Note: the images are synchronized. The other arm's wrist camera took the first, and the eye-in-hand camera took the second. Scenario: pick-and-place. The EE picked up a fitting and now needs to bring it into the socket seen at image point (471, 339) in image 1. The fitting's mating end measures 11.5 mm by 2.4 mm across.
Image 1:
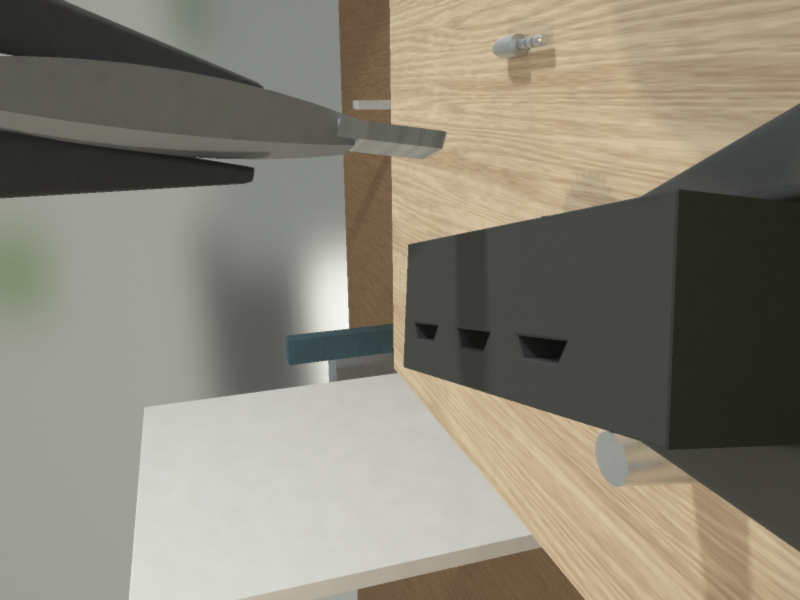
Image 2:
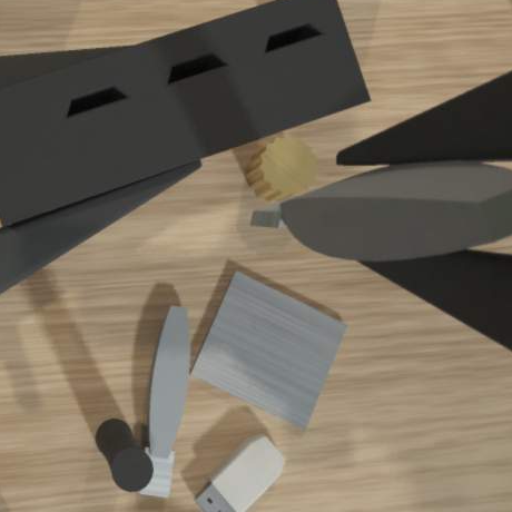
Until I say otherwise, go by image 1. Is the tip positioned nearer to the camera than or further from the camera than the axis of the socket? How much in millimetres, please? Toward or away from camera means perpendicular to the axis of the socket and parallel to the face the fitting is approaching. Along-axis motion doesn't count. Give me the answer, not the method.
Further, 7.1 mm
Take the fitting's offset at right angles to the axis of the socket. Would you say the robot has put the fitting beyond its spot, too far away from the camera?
Yes
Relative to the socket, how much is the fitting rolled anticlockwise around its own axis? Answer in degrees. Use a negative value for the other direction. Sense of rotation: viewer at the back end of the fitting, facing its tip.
1
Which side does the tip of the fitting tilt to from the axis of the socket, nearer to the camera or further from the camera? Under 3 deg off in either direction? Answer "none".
none
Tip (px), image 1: [433, 147]
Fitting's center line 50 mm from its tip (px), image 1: [99, 106]
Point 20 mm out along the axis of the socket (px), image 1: [350, 336]
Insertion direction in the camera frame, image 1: [0.95, 0.04, 0.32]
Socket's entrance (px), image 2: [195, 67]
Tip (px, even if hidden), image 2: [274, 209]
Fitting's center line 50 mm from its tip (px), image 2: [403, 210]
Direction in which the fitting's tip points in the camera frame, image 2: [-0.12, 0.04, 0.99]
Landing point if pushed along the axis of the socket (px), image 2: [264, 209]
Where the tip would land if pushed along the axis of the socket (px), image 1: [468, 151]
